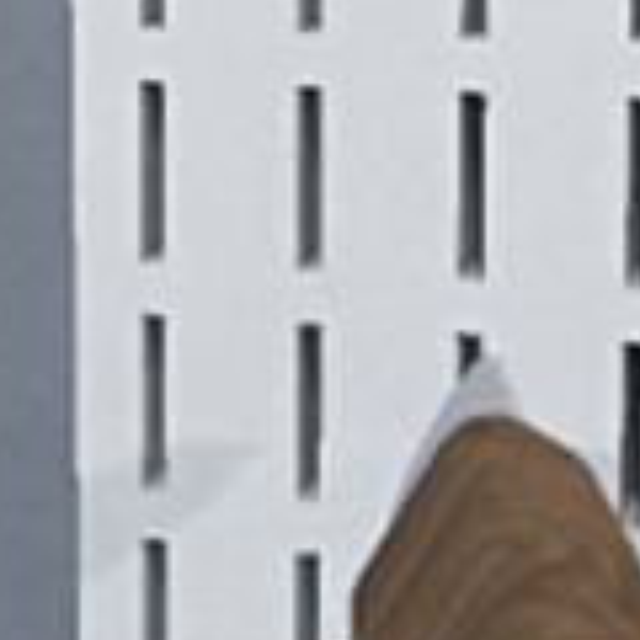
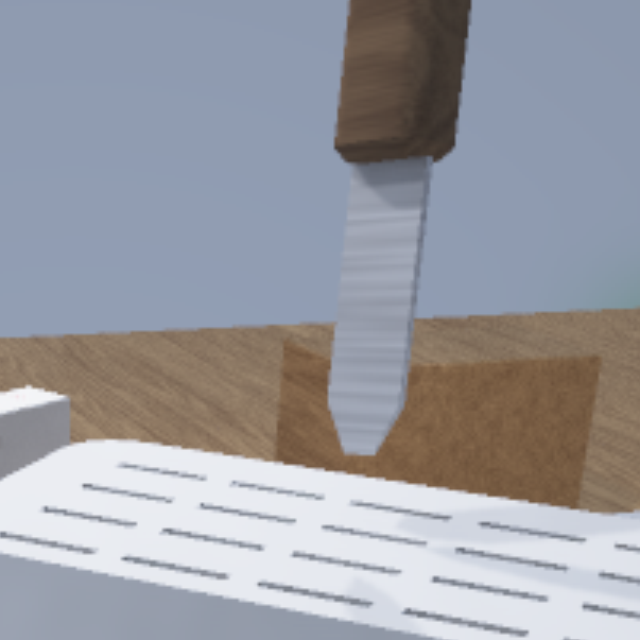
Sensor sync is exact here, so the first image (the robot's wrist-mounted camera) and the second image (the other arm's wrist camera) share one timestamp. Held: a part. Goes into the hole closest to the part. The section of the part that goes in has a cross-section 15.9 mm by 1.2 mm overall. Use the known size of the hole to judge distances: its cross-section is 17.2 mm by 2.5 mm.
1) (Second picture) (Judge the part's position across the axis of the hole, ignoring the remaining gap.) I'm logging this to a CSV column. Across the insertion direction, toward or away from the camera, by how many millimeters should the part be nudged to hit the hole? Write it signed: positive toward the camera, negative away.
1
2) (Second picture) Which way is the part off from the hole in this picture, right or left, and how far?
Left, 4 mm
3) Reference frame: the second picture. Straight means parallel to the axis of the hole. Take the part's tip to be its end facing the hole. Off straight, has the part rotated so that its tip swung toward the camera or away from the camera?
Toward the camera
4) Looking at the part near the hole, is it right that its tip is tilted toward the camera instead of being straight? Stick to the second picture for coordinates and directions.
Yes
